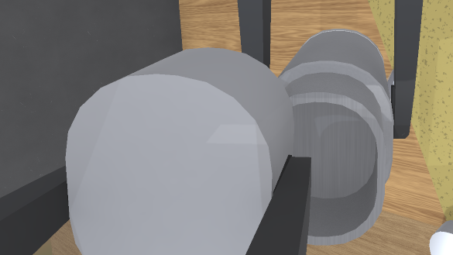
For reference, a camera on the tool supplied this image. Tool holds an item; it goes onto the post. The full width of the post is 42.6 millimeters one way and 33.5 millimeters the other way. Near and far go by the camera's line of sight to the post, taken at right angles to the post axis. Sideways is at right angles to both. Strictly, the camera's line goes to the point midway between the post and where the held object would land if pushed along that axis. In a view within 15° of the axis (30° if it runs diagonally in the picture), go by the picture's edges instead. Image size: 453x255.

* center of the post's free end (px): (320, 171)
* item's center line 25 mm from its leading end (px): (170, 194)
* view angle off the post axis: 28 deg
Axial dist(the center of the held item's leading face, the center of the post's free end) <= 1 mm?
yes
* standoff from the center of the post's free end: 0.3 mm
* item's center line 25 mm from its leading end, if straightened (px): (170, 194)
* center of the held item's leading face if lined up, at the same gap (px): (320, 172)
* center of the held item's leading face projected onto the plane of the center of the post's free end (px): (216, 141)
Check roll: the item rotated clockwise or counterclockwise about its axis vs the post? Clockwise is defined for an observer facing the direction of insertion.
clockwise
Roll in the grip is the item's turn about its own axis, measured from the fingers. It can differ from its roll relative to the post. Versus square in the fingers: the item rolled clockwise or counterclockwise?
clockwise
